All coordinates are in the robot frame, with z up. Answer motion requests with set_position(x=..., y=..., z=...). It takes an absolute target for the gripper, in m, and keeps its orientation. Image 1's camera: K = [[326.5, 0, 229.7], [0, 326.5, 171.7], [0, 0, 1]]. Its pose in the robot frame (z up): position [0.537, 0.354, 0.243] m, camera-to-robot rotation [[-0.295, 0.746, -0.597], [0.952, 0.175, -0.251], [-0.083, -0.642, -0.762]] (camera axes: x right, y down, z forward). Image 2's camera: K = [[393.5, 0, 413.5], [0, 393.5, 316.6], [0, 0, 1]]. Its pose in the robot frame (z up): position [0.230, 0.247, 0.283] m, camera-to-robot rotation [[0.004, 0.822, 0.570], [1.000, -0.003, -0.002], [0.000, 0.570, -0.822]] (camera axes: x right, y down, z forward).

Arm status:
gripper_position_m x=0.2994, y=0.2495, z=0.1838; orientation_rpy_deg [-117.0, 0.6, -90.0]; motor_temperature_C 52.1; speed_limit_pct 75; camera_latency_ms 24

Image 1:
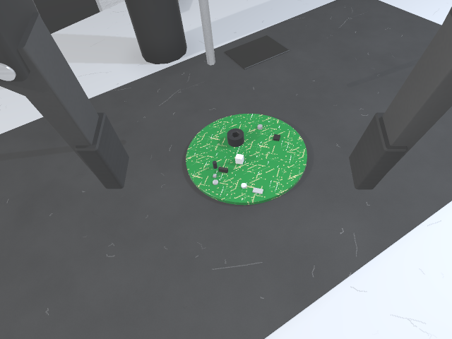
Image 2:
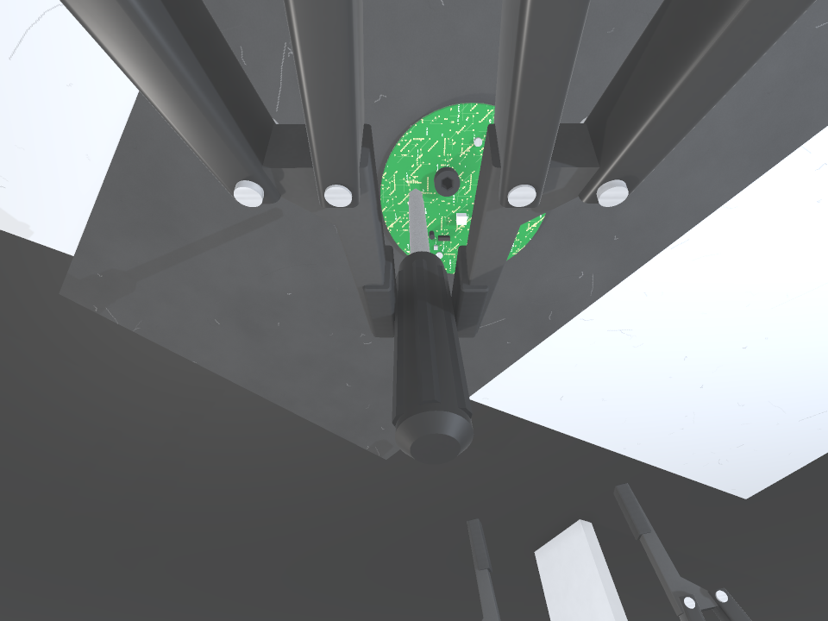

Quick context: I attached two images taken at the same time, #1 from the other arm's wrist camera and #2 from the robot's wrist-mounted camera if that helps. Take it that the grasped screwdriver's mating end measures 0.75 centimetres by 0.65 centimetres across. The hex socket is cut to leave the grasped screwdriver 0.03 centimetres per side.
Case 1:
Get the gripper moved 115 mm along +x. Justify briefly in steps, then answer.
Now at x=0.2994, y=0.2495, z=0.1838
Move by x=0.1150, y=0.0000, z=0.0000
x: 0.2994 + 0.1150 = 0.4144
y: 0.2495 + 0.0000 = 0.2495
z: 0.1838 + 0.0000 = 0.1838
Answer: set_position(x=0.4144, y=0.2495, z=0.1838)
